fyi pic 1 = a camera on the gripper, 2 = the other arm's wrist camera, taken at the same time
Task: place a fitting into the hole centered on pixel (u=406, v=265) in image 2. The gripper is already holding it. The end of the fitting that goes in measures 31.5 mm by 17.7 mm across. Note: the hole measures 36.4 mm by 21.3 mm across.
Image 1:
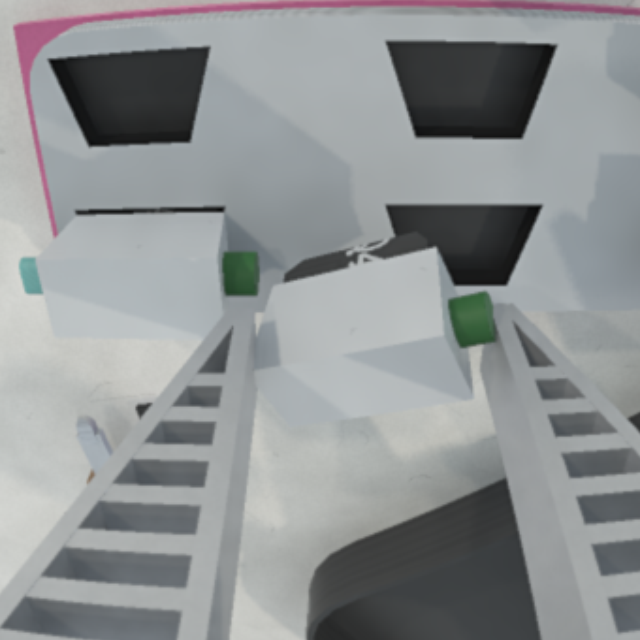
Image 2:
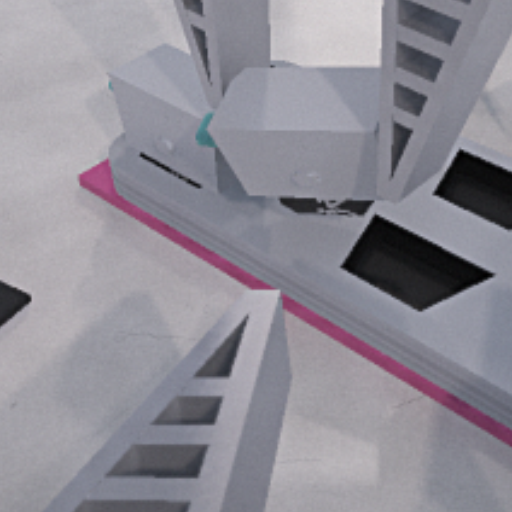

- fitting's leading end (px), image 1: (371, 268)
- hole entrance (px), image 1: (462, 246)
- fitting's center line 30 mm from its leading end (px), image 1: (359, 383)
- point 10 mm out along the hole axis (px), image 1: (468, 268)
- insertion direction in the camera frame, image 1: [0.12, -0.51, 0.85]
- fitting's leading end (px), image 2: (338, 192)
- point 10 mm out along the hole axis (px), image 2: (408, 232)
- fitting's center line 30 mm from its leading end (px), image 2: (302, 99)
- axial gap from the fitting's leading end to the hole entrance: 11.0 mm
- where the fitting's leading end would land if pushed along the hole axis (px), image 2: (339, 227)
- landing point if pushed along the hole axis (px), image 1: (369, 244)
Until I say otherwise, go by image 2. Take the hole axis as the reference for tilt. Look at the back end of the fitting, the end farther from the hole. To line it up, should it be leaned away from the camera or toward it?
Away
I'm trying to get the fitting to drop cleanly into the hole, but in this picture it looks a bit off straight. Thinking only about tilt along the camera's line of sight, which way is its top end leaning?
Toward the camera
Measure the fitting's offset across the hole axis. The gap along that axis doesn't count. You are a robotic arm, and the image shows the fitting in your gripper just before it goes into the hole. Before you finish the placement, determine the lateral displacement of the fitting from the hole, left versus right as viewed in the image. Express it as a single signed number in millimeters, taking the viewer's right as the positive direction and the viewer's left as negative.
-16.5 mm
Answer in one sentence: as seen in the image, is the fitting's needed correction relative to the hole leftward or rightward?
Its needed correction is rightward.
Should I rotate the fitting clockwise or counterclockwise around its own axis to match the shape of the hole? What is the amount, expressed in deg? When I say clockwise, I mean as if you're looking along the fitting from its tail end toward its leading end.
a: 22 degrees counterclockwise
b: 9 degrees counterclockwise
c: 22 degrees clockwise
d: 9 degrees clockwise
c
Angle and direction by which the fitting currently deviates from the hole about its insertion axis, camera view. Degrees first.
22° counterclockwise
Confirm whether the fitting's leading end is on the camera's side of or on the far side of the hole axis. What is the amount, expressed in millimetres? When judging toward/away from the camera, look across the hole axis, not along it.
far side, 13.8 mm
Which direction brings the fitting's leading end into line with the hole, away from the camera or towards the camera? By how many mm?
towards, 13.8 mm
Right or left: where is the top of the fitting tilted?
left
